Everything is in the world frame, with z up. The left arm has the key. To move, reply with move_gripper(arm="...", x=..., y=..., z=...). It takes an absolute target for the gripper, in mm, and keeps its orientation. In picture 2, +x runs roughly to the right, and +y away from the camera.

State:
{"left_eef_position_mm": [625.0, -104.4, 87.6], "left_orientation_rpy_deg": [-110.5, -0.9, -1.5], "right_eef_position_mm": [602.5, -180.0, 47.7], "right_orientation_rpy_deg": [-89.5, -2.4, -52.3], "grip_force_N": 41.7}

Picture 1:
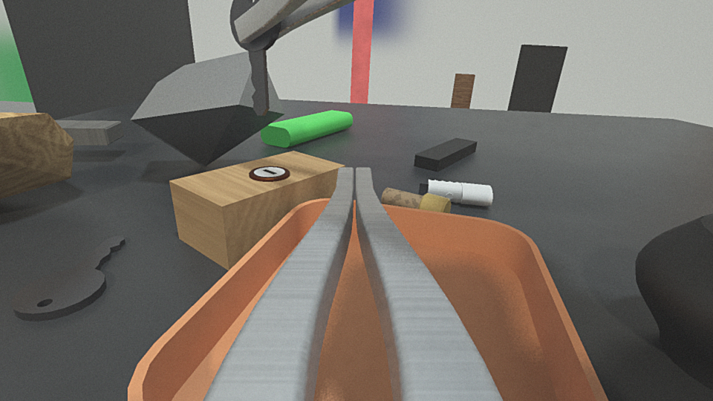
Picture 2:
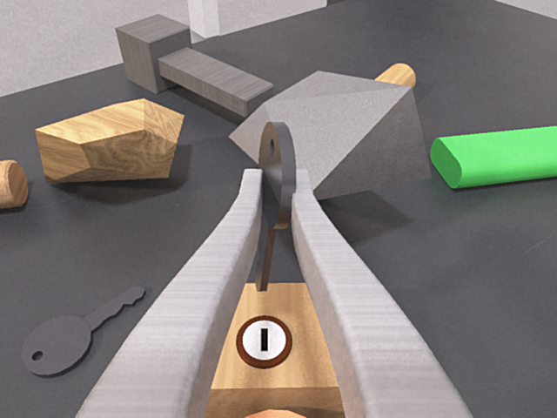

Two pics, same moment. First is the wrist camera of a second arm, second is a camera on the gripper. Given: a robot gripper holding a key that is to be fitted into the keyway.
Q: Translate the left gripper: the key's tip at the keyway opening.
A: move_gripper(arm="left", x=626.3, y=-106.6, z=61.9)
